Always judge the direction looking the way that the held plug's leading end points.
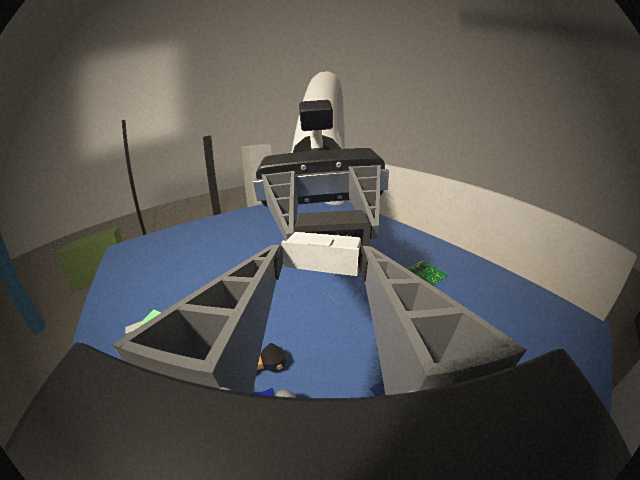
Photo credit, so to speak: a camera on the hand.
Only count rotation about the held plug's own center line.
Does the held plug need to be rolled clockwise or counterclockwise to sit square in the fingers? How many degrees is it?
Clockwise, 2°
